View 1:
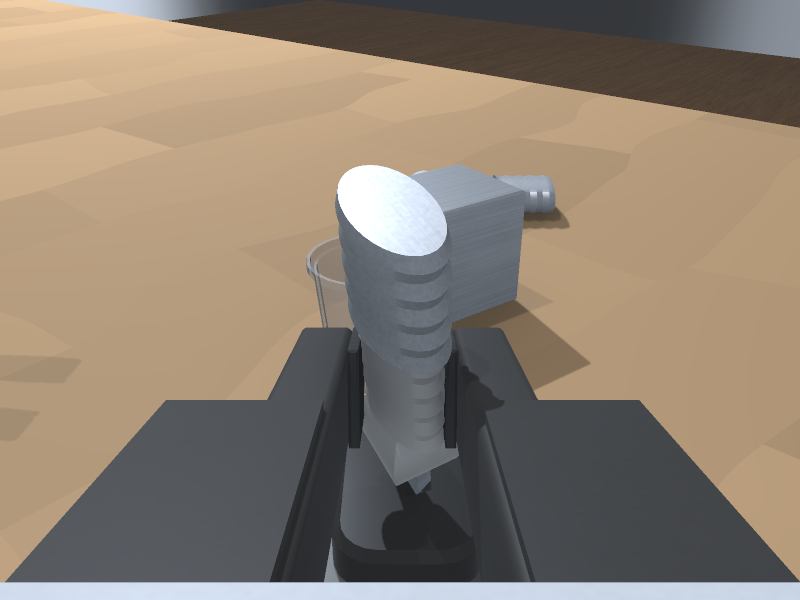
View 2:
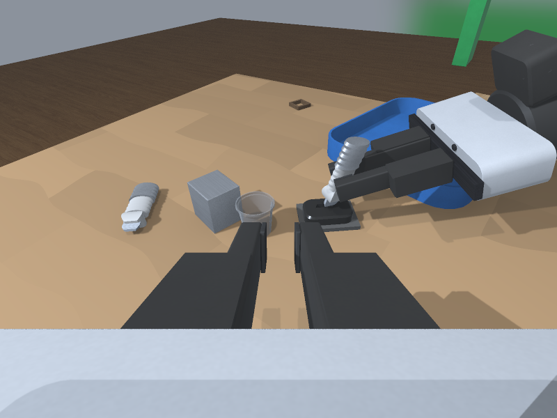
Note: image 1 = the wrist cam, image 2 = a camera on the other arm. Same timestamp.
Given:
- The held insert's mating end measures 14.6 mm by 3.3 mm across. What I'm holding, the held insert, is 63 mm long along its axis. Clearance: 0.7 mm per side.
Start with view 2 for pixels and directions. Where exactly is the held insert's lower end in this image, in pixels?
[329, 204]
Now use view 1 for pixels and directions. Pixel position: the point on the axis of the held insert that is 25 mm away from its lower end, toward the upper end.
[402, 387]
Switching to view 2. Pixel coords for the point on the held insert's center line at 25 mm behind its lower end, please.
[339, 181]
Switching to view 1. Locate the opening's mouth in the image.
[418, 466]
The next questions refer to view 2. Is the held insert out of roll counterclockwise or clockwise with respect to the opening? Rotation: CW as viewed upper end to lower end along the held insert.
Counterclockwise
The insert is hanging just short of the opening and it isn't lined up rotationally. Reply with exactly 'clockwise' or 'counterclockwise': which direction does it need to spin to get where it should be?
clockwise
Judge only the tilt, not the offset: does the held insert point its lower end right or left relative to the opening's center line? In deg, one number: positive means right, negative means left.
-16
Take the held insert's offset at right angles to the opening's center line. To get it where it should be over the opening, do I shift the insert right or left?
left
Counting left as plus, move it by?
3.6 mm
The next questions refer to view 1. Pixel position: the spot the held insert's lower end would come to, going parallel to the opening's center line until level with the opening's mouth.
[408, 478]
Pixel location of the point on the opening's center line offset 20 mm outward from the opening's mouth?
[420, 382]
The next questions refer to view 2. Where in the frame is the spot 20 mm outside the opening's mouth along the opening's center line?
[326, 186]
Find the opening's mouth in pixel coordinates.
[324, 205]
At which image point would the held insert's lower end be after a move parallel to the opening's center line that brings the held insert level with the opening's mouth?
[328, 206]
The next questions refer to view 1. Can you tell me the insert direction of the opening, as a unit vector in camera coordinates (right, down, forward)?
[-0.01, 0.88, 0.48]
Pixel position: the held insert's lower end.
[408, 470]
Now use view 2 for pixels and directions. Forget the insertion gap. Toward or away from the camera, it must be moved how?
Away from the camera
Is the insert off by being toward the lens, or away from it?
Toward the lens, 1.2 mm.
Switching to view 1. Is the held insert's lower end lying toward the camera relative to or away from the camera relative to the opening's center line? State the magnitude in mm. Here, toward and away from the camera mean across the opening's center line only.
3.3 mm toward
